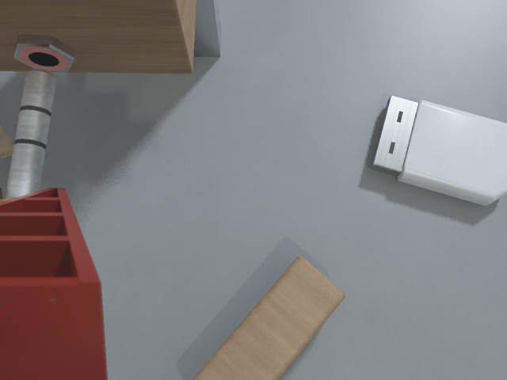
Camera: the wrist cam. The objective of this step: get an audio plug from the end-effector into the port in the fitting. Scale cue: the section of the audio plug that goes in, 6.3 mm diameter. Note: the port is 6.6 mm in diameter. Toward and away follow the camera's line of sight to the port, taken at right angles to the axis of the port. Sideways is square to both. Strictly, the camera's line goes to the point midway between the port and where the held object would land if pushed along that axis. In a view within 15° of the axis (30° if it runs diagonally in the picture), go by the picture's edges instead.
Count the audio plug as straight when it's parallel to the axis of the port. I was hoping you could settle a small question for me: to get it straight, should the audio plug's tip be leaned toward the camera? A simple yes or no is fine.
No
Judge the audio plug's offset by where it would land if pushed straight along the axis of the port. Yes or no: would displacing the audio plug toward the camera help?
No
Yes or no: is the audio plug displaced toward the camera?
Yes
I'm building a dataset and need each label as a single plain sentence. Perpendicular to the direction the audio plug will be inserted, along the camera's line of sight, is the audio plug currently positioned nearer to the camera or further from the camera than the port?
It is positioned nearer to the camera.
